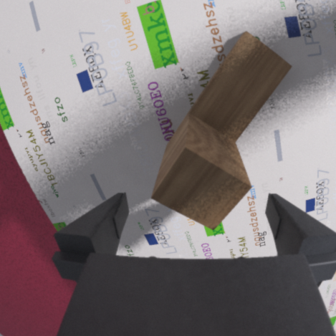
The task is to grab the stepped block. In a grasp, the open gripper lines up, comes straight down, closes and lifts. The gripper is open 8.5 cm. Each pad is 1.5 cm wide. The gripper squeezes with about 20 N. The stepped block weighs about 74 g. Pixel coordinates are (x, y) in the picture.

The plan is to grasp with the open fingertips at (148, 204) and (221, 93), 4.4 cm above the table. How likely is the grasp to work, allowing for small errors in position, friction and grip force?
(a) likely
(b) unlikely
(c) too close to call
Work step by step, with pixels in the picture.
Way in: clear.
The fingers overlap it by 2.8 cm from their tips.
Width at the pads: 3.3 cm
Once gripped, the pads press on it head-on.
Weight: about 74 g
Center of mass: (210, 143), 2.0 cm horizontally from the middle of where it's gripped
The pads can hold that.
Answer: a
